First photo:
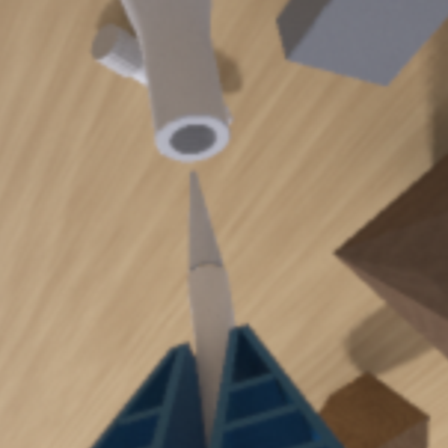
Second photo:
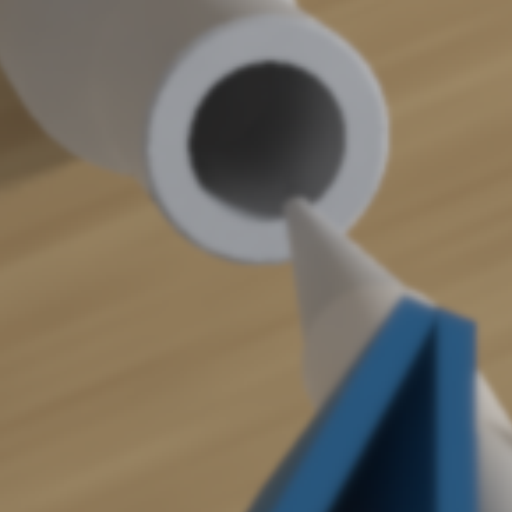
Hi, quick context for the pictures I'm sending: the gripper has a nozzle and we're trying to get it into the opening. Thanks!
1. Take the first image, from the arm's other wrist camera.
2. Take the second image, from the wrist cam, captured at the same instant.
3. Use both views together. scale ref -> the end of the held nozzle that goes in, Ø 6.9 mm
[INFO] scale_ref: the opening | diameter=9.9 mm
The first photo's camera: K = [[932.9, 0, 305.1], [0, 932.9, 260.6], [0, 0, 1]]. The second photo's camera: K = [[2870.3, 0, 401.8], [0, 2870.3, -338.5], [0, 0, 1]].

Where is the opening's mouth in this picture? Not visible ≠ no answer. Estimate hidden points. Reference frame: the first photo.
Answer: [193, 139]
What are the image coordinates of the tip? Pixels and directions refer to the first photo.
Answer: [193, 173]
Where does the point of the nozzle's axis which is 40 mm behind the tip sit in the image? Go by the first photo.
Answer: [216, 344]
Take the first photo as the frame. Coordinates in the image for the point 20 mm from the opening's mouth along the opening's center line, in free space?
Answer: [207, 219]
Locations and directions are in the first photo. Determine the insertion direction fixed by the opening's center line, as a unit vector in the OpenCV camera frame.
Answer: [-0.20, -0.85, 0.49]
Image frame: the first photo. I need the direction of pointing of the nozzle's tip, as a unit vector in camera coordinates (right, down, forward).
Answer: [-0.17, -0.80, 0.57]
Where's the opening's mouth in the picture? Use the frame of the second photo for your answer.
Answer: [267, 141]
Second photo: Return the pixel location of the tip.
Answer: [296, 208]
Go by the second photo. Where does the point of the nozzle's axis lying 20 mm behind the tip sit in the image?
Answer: [357, 322]
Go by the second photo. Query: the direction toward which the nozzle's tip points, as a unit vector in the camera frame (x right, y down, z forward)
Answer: [-0.19, -0.11, 0.98]
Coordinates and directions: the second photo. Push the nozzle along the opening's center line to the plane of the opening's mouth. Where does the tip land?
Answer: [265, 176]
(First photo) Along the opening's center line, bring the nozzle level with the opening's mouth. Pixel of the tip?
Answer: [186, 135]
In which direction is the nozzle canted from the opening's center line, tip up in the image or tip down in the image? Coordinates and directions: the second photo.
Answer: up
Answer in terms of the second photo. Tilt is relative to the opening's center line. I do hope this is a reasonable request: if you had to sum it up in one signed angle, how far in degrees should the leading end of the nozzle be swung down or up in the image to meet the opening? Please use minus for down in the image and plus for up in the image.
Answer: -5.0°
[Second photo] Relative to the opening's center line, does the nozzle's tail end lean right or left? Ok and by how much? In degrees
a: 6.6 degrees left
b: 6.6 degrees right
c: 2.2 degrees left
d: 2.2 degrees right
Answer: c
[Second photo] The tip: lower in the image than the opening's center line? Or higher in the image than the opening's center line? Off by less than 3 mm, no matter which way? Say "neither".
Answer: neither
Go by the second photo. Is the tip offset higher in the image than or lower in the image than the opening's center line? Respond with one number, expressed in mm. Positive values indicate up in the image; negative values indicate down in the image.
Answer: -2.2
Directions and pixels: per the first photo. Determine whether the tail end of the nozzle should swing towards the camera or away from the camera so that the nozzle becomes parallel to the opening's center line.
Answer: away
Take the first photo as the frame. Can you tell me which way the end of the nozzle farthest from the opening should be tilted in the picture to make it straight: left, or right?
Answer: Right
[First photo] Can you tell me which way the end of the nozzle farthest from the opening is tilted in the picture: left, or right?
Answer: Left
